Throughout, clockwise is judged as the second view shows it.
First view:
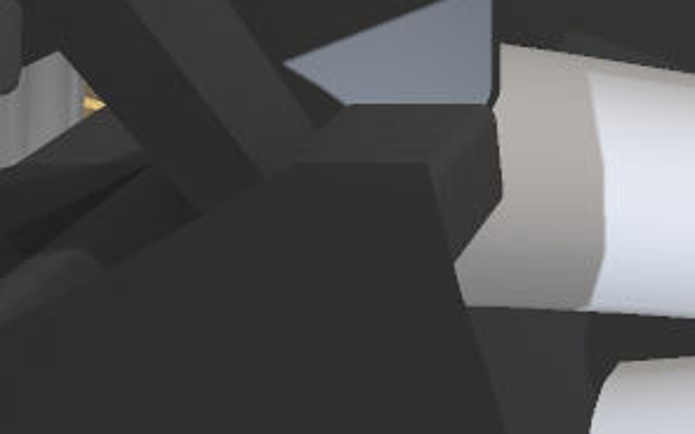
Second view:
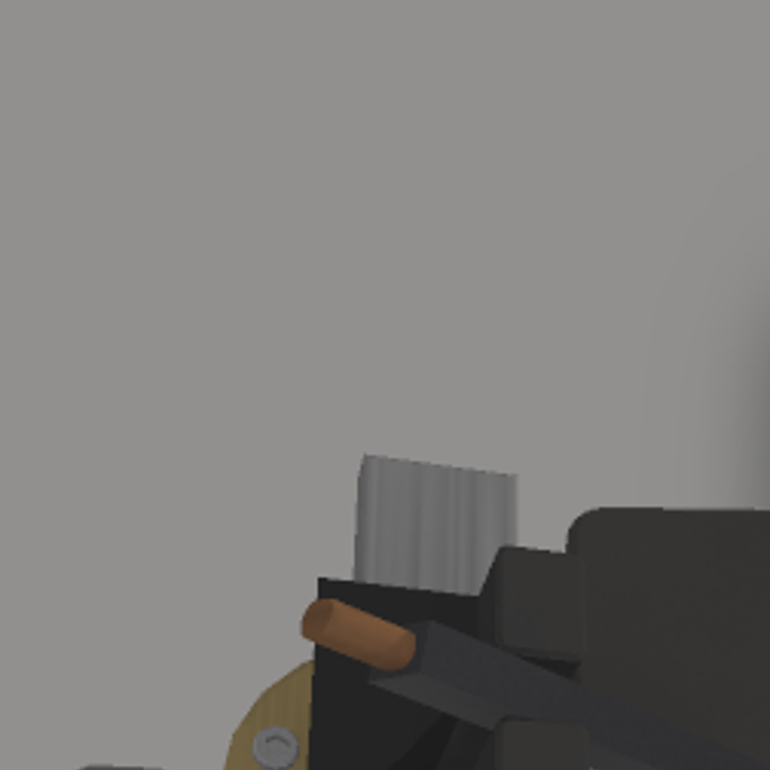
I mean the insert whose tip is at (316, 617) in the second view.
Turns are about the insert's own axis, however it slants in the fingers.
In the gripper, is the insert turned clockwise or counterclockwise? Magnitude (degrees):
clockwise, 15°
